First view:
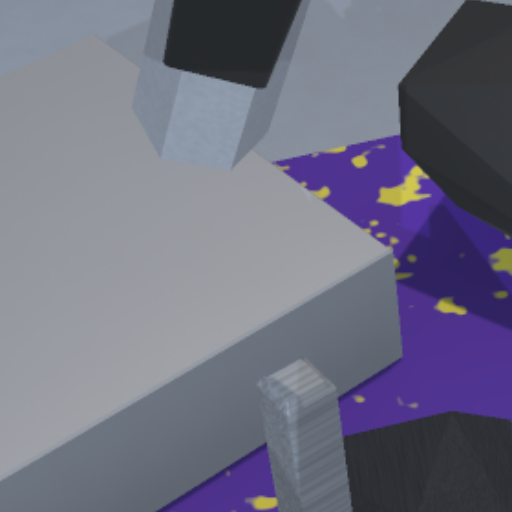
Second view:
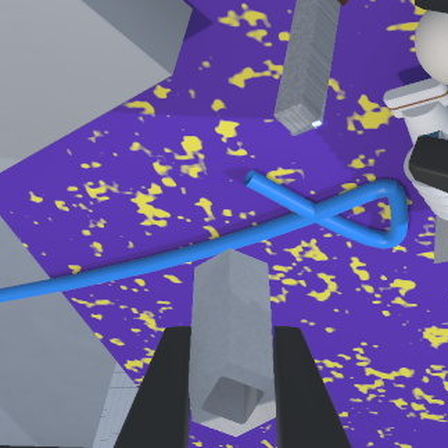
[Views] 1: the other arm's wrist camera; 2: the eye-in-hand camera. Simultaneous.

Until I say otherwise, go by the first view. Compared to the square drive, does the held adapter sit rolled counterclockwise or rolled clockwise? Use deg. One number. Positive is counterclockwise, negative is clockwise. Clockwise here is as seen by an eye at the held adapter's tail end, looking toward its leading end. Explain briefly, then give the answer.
Across its leading end, its midline runs from (151, 91) to (248, 153)
Matched to the square drive, that would run from (170, 80) to (229, 164)
So it's rolled about 26° counterclockwise
Answer: 26

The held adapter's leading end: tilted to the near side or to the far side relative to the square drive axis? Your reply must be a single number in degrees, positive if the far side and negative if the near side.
15

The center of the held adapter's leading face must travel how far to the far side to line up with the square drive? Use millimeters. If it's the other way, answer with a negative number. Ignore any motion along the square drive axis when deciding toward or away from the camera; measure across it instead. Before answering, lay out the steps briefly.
The first view: leading end at (199, 122), square drive at (295, 379)
The second view: leading end at (232, 281), square drive at (297, 123)
Let g be the gap along the axis, d the offset away from the first view's camera, and s the offset to the right in the first view
s ≈ -5.2 mm
In the first view it looks 25.9 mm out along the axis: 0.72 g + 0.7 d + 0.02 s = 25.9
In the second view it looks -5.8 mm across the axis (right is positive): -0.95 d - 0.32 s = -5.8
Solving: g = 28.5 mm, d = 7.9 mm
Answer: -7.9

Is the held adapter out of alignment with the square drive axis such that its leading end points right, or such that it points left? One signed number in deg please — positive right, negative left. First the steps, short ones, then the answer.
Leading end at (199, 122)
10 mm back along its center line: (219, 49)
If it were straight, that would be at (183, 34)
The difference has a component of 32.4 px right
At about 10.83 px/mm, that's 32.4 / 10.83 = 3.0 mm
Its tail end leans asin(3.0 / 10) = 17° that way, so its leading end points left
Answer: -17
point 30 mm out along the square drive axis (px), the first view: (259, 148)
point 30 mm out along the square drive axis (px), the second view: (271, 270)
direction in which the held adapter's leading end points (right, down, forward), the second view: [0.00, -0.43, 0.90]
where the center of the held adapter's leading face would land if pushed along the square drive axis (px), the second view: (260, 144)
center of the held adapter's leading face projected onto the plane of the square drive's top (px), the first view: (238, 338)

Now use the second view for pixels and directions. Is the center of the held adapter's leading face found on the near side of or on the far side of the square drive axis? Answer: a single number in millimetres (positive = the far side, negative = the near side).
7.5

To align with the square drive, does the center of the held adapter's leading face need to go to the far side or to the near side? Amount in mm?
near side, 7.5 mm
